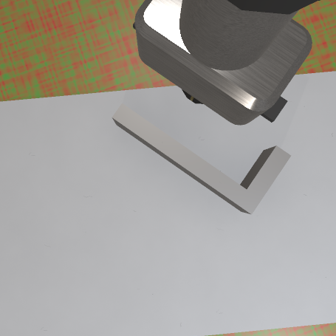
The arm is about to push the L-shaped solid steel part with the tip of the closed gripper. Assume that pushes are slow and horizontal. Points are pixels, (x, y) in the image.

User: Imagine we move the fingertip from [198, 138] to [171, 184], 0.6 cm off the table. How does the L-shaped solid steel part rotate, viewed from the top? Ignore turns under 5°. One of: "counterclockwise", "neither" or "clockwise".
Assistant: counterclockwise
